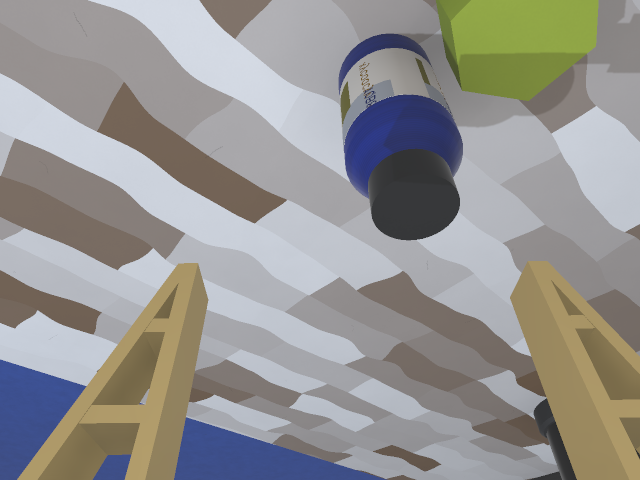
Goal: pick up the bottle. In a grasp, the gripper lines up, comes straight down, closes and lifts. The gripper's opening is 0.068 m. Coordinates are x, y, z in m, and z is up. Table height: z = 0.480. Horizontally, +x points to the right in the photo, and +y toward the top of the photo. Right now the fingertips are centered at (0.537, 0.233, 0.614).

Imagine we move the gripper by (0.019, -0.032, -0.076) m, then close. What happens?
It's held firmly, and lifts cleanly.

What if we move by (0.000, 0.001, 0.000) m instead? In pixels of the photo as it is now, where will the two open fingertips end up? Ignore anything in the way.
(203, 280) and (519, 278)

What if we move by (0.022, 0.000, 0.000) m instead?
(304, 281) and (617, 279)

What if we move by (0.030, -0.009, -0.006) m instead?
(341, 286) and (625, 284)

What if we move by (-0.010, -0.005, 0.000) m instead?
(161, 296) and (467, 293)

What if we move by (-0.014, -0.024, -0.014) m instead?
(175, 298) and (423, 296)

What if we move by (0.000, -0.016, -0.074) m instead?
(246, 148) and (438, 147)

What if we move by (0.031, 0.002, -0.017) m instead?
(343, 220) and (626, 219)
